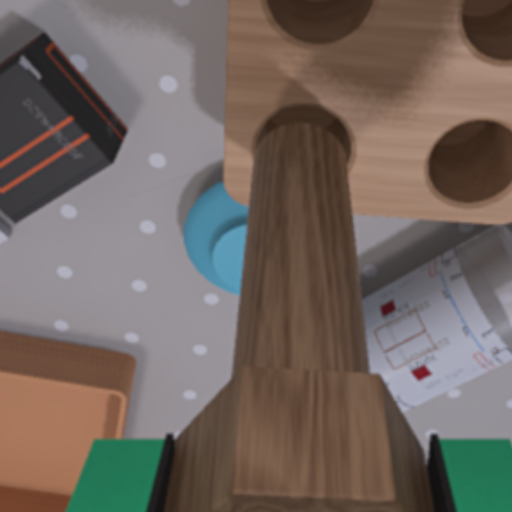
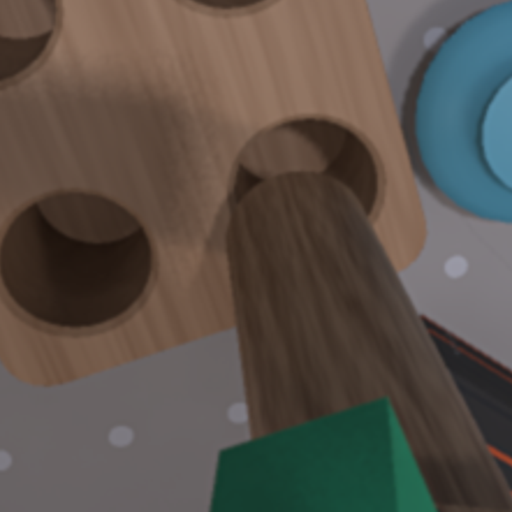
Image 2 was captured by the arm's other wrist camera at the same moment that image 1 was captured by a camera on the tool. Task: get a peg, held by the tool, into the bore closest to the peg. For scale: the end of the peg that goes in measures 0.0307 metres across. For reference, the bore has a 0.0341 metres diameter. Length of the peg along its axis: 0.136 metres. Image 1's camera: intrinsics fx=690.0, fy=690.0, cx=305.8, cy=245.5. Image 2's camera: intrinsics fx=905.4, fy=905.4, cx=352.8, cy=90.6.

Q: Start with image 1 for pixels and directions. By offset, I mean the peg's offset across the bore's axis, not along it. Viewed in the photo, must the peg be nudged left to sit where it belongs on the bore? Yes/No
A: No
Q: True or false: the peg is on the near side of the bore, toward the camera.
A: True
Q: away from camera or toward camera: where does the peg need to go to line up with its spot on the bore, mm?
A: away from camera, 5.3 mm
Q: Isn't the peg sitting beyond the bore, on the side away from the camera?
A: No
